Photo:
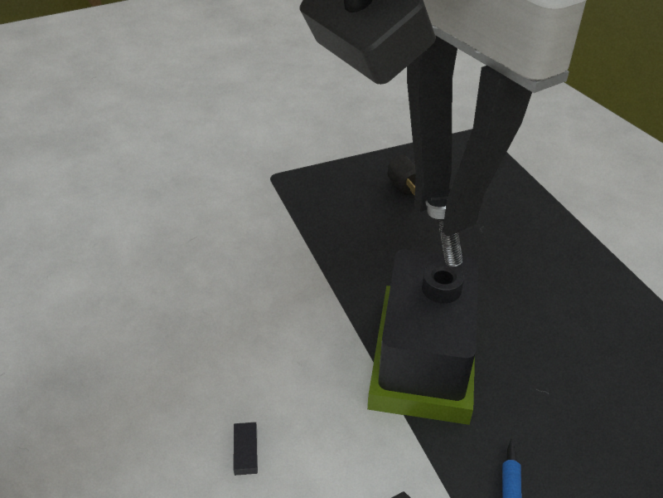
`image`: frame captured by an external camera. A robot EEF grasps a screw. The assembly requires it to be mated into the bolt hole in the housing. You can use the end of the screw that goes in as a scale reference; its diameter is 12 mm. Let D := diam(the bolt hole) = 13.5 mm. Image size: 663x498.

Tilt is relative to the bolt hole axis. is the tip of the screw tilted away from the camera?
no
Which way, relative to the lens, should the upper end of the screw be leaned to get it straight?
Toward the lens
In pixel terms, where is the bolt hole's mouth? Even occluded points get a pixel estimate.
[443, 275]
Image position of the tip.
[454, 261]
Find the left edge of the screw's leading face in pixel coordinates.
[445, 261]
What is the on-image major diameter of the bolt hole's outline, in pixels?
20
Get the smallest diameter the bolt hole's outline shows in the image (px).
13
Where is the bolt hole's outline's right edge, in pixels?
[453, 277]
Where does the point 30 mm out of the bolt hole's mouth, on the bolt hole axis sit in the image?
[449, 242]
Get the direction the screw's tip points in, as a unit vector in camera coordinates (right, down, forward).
[0.23, 0.79, 0.56]
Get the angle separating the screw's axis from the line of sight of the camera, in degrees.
53
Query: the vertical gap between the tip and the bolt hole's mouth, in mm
13.5
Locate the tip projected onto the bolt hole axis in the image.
[446, 260]
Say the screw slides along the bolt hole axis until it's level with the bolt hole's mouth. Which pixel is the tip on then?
[451, 276]
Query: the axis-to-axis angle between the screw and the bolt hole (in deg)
16
